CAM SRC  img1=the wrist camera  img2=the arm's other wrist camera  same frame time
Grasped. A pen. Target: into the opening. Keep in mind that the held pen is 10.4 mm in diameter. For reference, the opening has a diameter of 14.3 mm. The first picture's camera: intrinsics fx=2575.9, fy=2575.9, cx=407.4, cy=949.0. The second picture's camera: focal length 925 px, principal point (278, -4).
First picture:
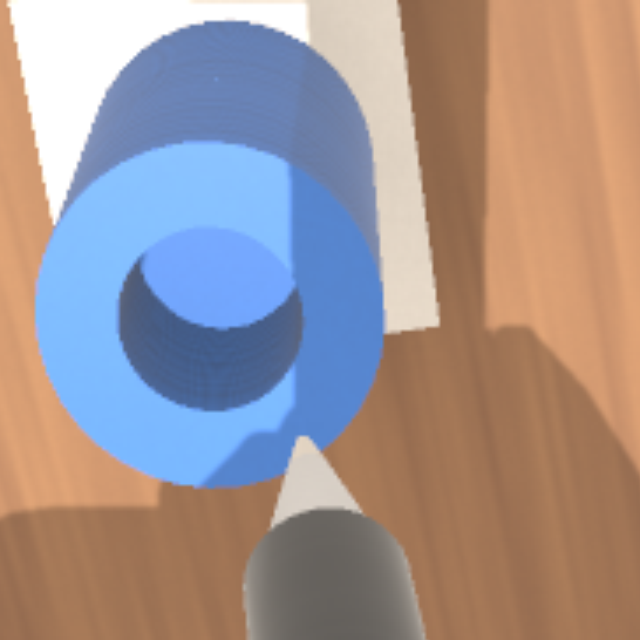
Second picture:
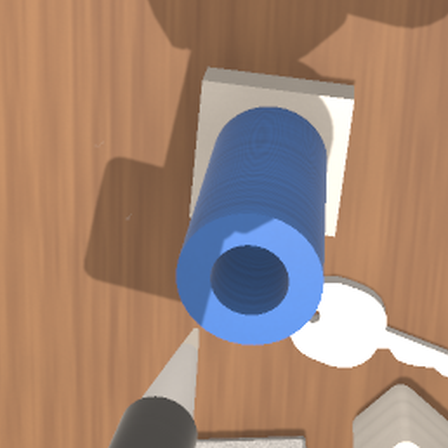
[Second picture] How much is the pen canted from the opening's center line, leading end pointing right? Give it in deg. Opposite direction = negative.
4
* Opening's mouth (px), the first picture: (210, 320)
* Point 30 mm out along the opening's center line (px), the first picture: (193, 447)
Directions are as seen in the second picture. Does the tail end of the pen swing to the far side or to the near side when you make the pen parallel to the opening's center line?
Far side
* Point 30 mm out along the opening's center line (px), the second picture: (230, 392)
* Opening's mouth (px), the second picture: (249, 280)
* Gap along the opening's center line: 21.5 mm
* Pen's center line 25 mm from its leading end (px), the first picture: (328, 591)
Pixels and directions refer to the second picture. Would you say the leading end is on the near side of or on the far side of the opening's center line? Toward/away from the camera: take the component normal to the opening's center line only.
Near side
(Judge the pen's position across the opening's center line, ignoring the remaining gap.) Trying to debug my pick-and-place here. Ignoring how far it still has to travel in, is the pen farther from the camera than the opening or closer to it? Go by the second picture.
Closer
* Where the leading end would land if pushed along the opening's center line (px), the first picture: (305, 352)
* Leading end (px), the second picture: (196, 331)
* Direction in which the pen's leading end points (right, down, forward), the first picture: [-0.10, -0.53, 0.84]
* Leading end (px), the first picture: (303, 442)
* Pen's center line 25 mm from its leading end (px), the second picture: (157, 435)
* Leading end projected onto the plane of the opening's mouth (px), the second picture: (213, 258)
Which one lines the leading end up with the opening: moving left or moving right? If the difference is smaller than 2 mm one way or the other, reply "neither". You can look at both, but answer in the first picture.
Left
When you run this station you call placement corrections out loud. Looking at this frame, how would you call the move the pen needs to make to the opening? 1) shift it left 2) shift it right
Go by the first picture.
1
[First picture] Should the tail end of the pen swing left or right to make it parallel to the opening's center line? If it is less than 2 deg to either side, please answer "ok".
Left
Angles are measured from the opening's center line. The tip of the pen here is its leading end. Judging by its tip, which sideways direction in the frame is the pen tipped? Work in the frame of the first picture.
Left
